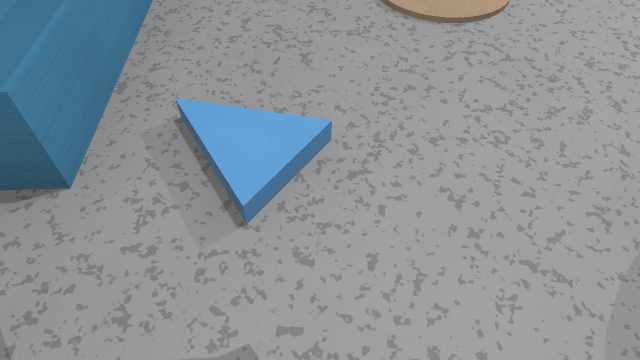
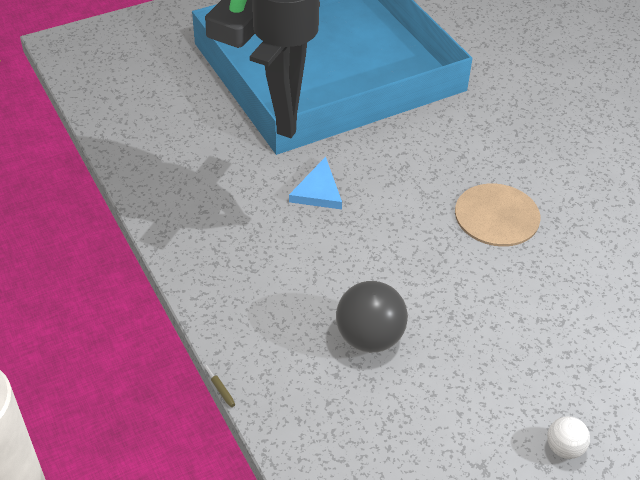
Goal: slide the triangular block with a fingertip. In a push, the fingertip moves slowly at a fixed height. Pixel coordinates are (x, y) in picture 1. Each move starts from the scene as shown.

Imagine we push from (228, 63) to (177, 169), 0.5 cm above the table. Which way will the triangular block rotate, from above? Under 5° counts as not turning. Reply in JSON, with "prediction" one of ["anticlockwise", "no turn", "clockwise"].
{"prediction": "anticlockwise"}

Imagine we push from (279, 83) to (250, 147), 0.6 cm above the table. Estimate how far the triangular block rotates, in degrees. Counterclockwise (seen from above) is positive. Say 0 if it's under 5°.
0

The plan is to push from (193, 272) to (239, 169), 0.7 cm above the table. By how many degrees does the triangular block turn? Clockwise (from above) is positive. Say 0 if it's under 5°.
-12
